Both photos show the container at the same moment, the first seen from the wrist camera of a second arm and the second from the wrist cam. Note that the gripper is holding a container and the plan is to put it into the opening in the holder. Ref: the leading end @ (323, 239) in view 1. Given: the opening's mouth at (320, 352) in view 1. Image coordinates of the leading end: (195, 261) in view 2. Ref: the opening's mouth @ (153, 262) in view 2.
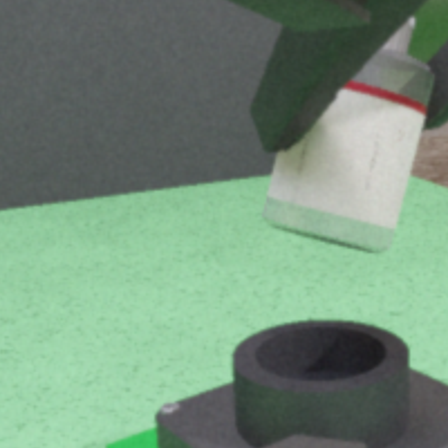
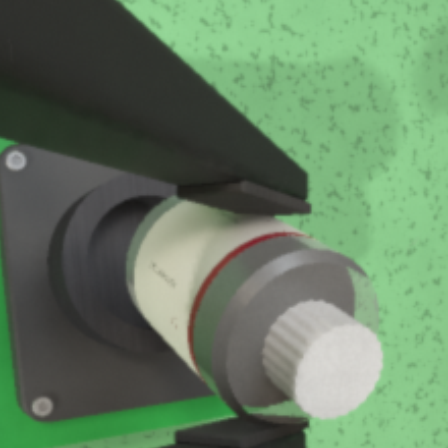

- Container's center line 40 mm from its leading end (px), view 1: (359, 100)
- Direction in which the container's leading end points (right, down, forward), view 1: [-0.25, 0.97, 0.06]
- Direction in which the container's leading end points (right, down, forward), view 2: [-0.47, -0.37, 0.80]
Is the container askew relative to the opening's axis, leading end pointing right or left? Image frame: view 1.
Left
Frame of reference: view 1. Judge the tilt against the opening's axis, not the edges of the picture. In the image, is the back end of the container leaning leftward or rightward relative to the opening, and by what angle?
Rightward, 16°
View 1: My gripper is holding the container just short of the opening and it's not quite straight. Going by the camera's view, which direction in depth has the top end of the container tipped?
Away from the camera
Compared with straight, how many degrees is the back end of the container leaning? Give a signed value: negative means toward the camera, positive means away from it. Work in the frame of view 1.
+14°
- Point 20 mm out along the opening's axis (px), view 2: (178, 257)
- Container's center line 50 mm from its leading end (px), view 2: (297, 340)
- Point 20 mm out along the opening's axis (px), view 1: (318, 287)
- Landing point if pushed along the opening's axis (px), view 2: (151, 268)
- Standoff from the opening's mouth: 34.3 mm
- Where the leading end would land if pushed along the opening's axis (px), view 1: (327, 351)
